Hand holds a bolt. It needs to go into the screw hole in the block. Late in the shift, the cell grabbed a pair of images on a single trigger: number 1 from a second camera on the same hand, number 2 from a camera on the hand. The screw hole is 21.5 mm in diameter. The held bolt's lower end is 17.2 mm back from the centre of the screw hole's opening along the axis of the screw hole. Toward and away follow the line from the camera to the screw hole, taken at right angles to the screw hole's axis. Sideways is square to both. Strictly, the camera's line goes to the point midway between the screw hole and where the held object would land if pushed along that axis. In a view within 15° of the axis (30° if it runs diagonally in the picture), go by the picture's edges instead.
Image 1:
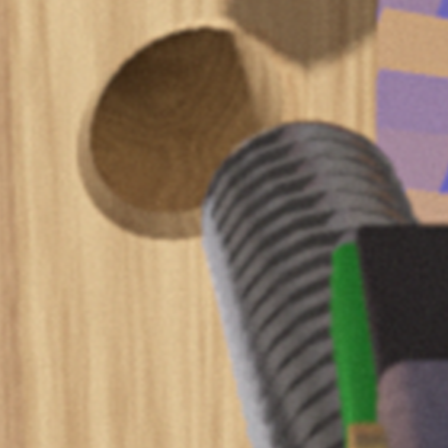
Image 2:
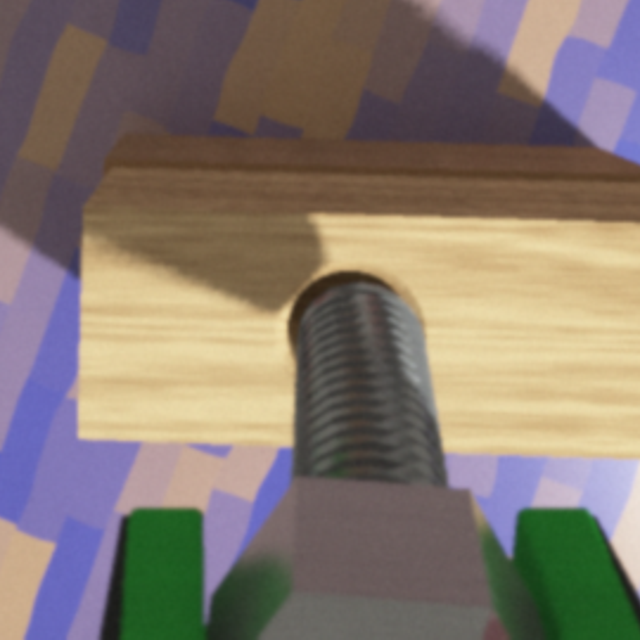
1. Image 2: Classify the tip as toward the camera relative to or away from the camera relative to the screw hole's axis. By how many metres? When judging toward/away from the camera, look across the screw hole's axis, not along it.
toward, 0.0041 m
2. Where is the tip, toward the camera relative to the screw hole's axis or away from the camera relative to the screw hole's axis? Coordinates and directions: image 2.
toward
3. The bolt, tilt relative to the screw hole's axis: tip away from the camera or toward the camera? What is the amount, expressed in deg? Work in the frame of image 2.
toward, 11°
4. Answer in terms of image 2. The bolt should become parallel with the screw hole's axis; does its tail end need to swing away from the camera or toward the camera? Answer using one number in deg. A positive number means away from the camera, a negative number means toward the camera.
-11
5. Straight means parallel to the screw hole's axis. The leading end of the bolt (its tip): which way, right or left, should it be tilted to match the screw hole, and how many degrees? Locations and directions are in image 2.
Left, 8°
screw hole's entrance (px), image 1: (195, 130)
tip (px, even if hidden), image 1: (300, 209)
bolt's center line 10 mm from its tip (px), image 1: (319, 265)
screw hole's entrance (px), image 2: (350, 335)
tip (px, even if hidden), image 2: (360, 338)
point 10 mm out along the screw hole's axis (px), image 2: (356, 353)
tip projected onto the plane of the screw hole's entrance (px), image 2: (349, 310)
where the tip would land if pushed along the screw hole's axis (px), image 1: (234, 121)
